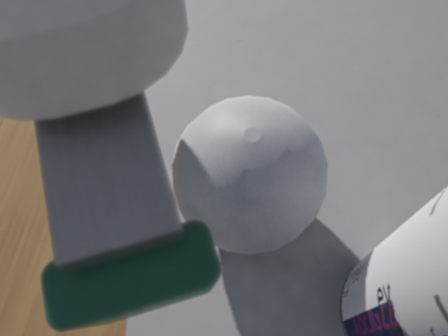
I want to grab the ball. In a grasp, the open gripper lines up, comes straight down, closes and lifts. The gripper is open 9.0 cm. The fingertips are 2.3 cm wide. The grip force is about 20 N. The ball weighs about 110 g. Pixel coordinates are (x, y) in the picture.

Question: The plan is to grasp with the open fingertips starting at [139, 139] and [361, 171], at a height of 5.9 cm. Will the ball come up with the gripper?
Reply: No.
